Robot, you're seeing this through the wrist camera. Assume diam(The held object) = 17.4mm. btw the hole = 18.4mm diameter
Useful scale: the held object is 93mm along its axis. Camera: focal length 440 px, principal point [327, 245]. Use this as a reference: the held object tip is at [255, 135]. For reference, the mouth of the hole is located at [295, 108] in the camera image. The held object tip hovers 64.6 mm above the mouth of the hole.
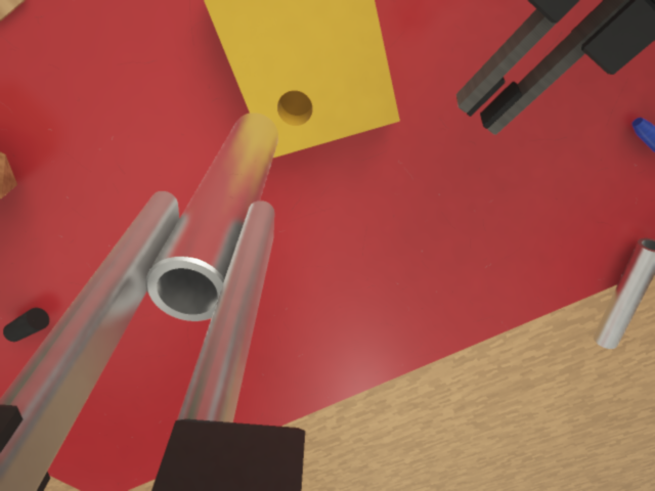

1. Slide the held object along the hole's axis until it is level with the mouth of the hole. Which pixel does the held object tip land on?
[272, 87]
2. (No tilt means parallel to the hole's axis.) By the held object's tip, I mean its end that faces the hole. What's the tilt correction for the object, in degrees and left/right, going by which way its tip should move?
2° left
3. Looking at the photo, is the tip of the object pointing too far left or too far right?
It's pointing too far right.
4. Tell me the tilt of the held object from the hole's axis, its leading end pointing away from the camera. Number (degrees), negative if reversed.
1
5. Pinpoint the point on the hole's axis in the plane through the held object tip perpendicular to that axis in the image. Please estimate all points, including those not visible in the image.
[286, 160]
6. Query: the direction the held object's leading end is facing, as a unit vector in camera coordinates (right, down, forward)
[0.02, -0.56, 0.83]
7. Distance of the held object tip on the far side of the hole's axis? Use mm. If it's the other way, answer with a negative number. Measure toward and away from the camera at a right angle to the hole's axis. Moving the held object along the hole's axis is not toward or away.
-6.9
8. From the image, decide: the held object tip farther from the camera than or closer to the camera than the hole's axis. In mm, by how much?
Closer, 6.9 mm
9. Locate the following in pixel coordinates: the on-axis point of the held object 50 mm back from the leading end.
[229, 196]
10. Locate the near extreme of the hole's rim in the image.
[299, 91]
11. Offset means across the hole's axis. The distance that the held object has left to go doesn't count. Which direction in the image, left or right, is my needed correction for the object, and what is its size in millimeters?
Right, 13.7 mm
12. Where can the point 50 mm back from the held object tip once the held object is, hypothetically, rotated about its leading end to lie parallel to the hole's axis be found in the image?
[234, 199]
